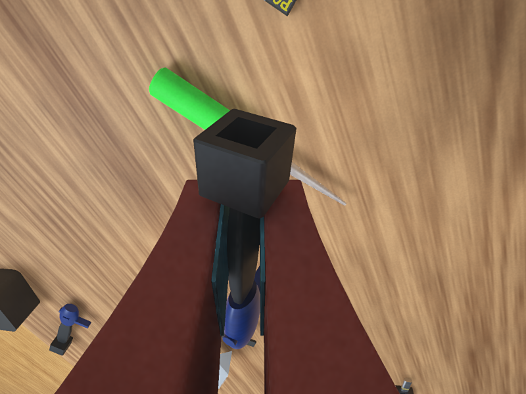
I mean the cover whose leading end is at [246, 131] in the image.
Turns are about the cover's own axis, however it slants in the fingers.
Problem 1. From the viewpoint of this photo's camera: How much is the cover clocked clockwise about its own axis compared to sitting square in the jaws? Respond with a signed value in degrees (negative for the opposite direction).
26.8

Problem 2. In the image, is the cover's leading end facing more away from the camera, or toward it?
toward

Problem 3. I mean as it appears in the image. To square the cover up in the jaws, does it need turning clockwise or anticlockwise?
anticlockwise

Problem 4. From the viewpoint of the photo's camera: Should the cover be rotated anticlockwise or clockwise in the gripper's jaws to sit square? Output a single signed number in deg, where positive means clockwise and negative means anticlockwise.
-26.8

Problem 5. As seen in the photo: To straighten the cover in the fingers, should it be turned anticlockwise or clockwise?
anticlockwise
